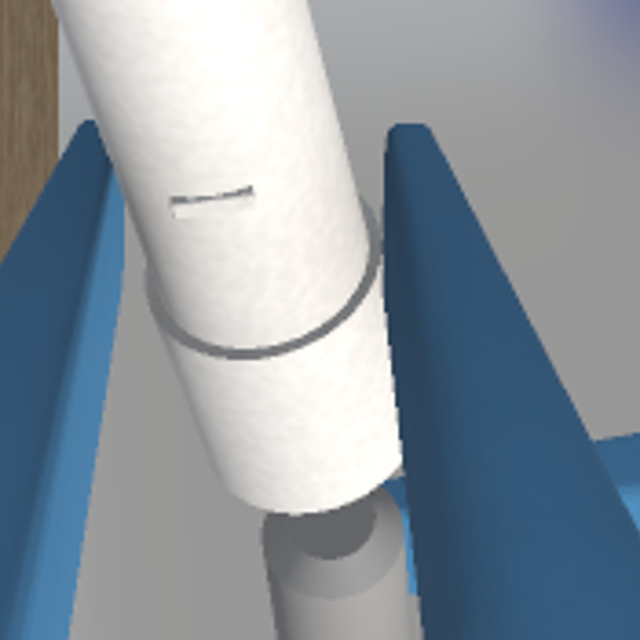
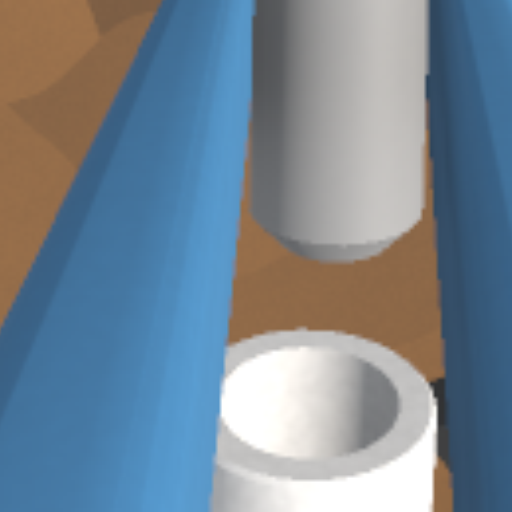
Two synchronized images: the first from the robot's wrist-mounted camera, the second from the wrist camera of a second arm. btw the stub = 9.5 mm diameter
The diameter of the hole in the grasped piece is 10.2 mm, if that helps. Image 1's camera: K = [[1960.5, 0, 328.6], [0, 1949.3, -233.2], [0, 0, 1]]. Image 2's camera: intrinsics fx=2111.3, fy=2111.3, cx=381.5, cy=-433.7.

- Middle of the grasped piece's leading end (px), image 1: (311, 415)
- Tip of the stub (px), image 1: (330, 517)
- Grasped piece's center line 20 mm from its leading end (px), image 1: (247, 210)
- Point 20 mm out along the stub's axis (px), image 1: (309, 333)
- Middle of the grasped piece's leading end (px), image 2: (309, 400)
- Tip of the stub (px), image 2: (334, 238)
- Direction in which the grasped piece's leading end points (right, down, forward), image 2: [0.04, -0.97, -0.23]
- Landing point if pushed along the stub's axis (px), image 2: (313, 232)
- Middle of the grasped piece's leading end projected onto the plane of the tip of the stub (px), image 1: (321, 501)
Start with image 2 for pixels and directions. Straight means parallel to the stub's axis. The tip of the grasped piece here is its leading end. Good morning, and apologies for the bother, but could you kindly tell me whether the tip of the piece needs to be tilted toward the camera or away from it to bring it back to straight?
Away
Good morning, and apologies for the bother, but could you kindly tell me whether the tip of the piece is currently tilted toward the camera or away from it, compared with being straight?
Toward
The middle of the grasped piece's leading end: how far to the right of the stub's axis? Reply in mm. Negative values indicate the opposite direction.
-1.2
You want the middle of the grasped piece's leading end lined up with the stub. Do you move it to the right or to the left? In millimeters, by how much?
1.2 mm right
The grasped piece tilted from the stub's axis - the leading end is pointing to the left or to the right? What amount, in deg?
1 deg right
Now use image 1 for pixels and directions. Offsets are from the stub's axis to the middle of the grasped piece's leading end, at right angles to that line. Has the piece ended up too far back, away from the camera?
Yes
